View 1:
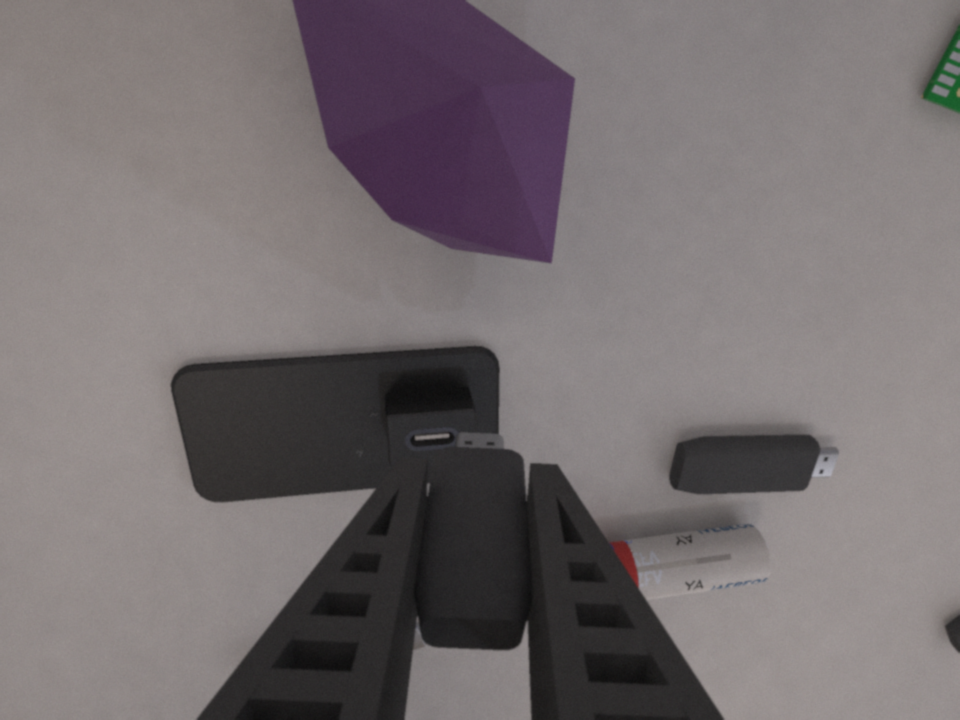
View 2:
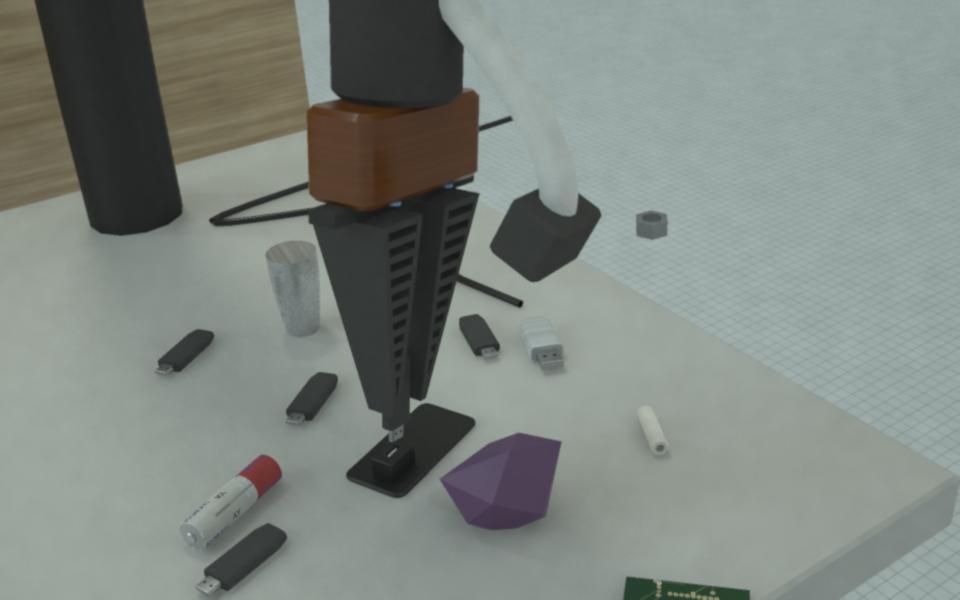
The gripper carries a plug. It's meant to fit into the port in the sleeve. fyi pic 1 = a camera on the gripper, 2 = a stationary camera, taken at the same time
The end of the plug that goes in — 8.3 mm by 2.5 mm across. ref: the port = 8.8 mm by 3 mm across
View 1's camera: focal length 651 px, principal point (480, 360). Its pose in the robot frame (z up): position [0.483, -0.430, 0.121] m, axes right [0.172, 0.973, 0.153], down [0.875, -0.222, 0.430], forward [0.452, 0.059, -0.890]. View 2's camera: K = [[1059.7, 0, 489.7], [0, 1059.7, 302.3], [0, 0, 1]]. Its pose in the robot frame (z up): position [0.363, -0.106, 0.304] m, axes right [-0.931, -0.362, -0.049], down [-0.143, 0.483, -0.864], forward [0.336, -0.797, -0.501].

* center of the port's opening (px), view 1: (432, 439)
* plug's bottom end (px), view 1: (479, 438)
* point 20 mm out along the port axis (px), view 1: (442, 502)
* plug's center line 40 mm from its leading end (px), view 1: (471, 628)
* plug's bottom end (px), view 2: (396, 438)
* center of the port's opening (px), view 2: (392, 450)
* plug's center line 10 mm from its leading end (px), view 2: (396, 417)
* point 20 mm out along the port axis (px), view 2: (388, 414)
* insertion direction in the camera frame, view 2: [0.05, 0.86, 0.50]
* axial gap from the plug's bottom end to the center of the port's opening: 14.9 mm
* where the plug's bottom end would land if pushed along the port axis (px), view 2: (399, 465)
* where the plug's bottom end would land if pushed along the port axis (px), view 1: (467, 396)

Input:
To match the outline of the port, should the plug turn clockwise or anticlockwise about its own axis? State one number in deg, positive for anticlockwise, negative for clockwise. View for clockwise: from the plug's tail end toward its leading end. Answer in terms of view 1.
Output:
+2

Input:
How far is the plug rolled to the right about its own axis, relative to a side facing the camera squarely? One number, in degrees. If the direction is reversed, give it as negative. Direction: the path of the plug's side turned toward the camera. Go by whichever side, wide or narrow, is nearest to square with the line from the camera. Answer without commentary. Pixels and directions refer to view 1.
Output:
0

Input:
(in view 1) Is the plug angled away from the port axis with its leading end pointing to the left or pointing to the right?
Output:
right

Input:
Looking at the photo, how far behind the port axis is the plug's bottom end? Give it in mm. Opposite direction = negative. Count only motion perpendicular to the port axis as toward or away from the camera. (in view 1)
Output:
-7.6

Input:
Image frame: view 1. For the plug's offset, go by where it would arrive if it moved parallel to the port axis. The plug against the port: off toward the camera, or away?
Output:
toward the camera
